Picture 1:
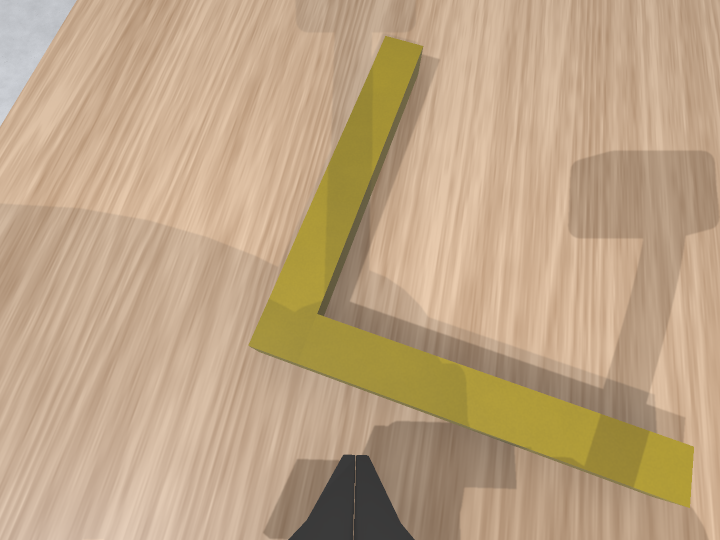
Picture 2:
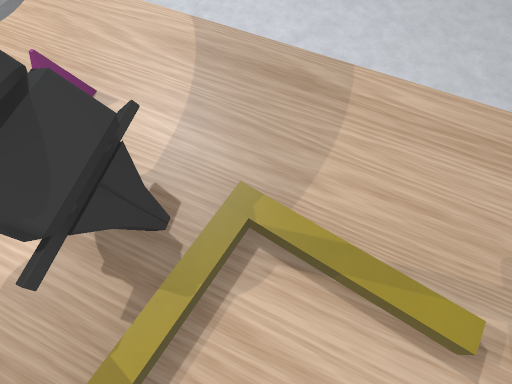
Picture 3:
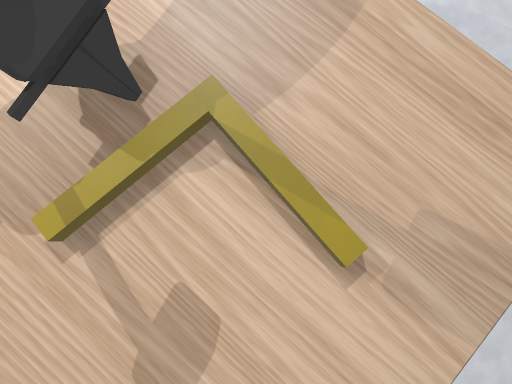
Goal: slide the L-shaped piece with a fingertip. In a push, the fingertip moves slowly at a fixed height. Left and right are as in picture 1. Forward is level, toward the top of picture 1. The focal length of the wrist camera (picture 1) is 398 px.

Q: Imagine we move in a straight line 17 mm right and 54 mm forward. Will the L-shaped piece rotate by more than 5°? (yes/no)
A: no
